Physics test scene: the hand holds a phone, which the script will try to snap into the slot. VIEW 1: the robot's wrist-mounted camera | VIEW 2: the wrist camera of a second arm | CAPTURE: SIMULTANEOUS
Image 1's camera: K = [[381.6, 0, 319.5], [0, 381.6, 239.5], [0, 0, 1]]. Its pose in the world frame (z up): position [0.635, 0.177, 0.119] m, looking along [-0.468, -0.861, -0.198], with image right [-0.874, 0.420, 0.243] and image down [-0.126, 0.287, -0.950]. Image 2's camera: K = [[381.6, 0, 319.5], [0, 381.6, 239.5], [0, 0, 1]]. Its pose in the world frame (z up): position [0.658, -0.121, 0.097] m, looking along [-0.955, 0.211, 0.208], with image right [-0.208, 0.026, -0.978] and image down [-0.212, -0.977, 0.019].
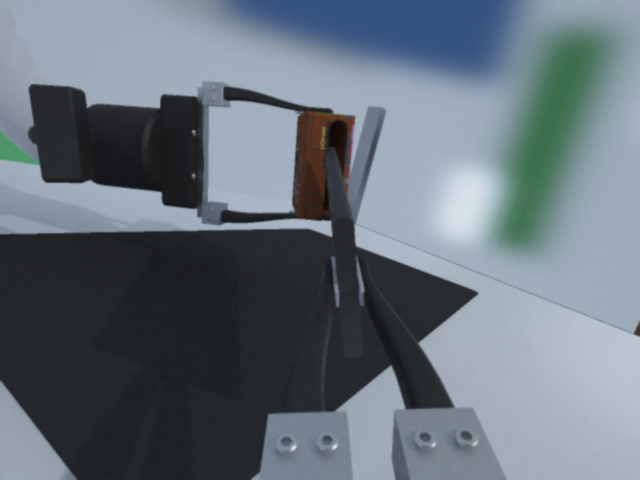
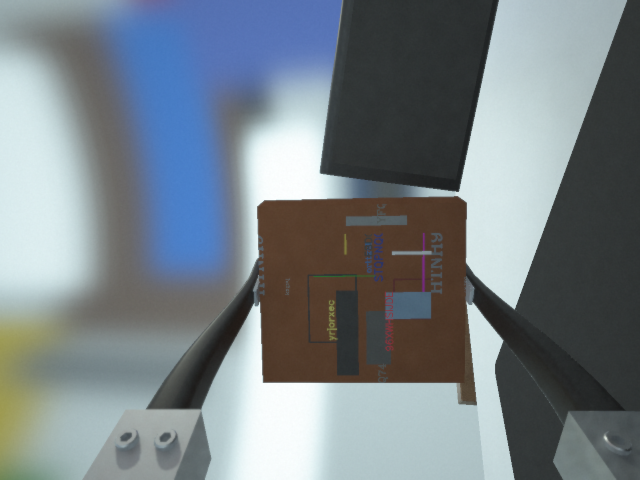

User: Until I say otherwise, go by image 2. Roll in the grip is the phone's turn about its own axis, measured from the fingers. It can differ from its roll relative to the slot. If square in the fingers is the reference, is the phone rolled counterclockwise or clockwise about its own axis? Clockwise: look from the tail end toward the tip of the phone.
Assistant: counterclockwise
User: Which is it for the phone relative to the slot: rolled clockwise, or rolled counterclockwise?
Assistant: counterclockwise
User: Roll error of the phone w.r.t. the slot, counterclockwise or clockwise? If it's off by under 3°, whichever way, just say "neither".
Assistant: counterclockwise
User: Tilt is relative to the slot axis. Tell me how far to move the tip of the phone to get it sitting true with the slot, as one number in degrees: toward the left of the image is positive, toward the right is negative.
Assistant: -9.6°
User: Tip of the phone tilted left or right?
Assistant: Left
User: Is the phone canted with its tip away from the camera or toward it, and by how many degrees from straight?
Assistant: Tip away from the camera, 5.9°
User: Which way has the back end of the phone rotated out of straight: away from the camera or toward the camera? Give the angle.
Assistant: Toward the camera, 5.9°
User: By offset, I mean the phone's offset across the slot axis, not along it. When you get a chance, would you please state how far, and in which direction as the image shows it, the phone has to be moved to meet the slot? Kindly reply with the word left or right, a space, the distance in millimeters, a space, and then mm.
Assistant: left 14.9 mm
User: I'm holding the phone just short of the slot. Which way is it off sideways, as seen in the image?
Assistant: Right.
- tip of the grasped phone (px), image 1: (333, 190)
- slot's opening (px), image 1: (335, 168)
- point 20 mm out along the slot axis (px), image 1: (340, 170)
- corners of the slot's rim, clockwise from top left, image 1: (330, 119), (348, 121), (339, 214), (322, 213)
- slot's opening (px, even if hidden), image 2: (355, 199)
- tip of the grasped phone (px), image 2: (390, 182)
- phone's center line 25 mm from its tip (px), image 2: (401, 121)
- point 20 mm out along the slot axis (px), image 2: (354, 151)
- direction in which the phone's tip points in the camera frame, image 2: [-0.13, 0.97, 0.20]
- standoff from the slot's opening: 6.6 mm
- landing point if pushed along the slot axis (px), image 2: (390, 198)
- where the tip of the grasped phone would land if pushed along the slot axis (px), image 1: (331, 189)
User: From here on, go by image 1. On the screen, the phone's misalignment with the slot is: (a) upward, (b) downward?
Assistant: (b) downward
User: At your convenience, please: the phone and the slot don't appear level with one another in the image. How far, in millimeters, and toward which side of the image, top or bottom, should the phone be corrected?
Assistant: Toward the top, 14.7 mm
